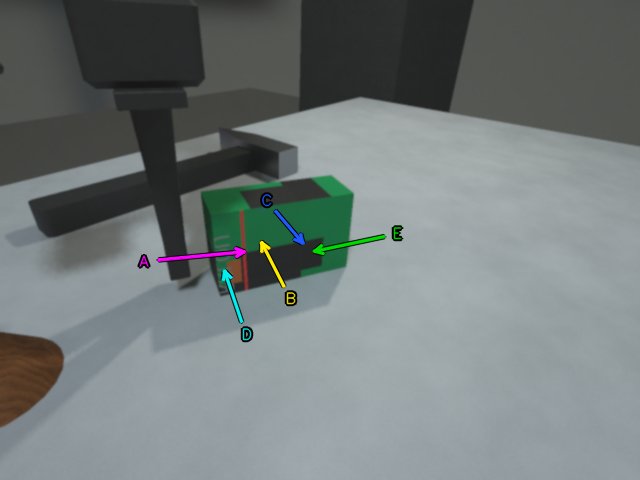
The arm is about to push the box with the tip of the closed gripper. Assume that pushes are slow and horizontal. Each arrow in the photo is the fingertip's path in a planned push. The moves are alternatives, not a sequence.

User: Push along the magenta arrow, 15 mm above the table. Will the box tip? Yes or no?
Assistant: No

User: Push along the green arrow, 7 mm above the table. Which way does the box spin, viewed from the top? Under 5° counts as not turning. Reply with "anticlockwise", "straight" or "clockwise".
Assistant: straight

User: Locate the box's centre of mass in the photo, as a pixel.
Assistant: (279, 232)
